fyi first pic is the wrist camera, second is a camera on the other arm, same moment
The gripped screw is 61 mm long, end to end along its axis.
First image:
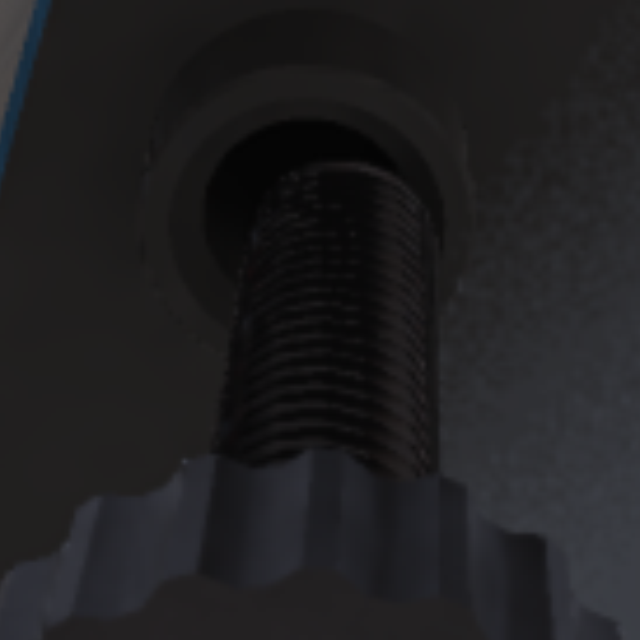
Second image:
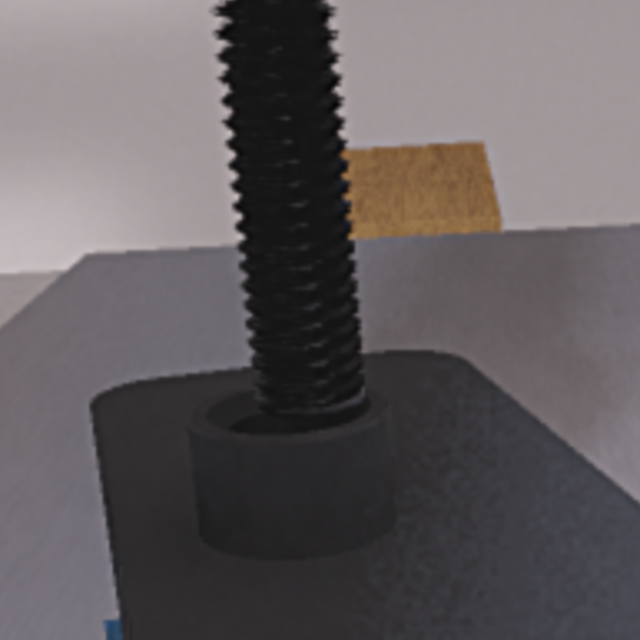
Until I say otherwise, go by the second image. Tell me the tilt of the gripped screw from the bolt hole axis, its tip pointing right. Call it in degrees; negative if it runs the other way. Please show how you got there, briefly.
Tip at [310, 400]
30 mm back along its center line: [281, 91]
If it were straight, that would be at [289, 89]
The difference has a component of 7.7 px left
At about 10.65 px/mm, that's 7.7 / 10.65 = 0.7 mm
Its back end leans asin(0.7 / 30) = 1° that way, so its tip points right
Answer: +1
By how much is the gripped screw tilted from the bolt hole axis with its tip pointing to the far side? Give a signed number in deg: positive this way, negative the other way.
+3
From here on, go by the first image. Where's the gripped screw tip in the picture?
[342, 242]
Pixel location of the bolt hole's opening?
[306, 228]
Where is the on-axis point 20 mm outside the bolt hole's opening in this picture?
[304, 363]
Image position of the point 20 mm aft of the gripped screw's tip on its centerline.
[330, 390]
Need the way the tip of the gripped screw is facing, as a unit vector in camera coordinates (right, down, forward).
[0.06, -0.38, 0.92]
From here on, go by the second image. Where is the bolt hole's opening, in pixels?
[288, 408]
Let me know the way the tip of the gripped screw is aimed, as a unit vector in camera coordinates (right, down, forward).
[0.09, 0.87, 0.48]
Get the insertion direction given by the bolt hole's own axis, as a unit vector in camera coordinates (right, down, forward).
[0.07, 0.90, 0.44]
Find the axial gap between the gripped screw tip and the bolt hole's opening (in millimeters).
0.6 mm
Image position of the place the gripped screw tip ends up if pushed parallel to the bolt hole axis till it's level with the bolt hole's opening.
[311, 406]
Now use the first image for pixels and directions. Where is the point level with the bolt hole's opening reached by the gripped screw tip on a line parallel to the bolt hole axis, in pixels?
[342, 239]
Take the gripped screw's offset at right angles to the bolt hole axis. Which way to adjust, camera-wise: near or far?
Near.
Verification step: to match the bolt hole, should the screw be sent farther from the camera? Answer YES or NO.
NO
